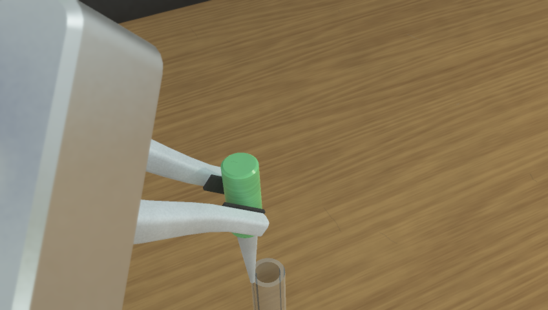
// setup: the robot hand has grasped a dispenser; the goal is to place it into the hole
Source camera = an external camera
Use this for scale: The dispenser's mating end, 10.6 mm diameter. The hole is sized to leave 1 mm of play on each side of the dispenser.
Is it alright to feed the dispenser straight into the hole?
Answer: No. Shift the dispenser 7.9 mm right and 5.2 mm to the far side. Then push it straight in.

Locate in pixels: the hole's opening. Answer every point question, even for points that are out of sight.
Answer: (267, 272)

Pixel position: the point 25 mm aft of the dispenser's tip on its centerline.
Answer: (248, 250)

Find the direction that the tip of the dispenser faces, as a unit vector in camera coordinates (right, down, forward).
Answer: [0.04, 0.73, 0.68]

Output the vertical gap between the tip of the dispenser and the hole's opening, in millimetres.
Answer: 0.7 mm

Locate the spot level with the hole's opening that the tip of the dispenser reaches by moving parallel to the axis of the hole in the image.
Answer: (252, 282)

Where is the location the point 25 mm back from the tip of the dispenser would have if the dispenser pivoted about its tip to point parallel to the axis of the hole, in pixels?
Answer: (249, 249)

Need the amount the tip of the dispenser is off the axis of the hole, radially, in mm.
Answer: 9.4 mm
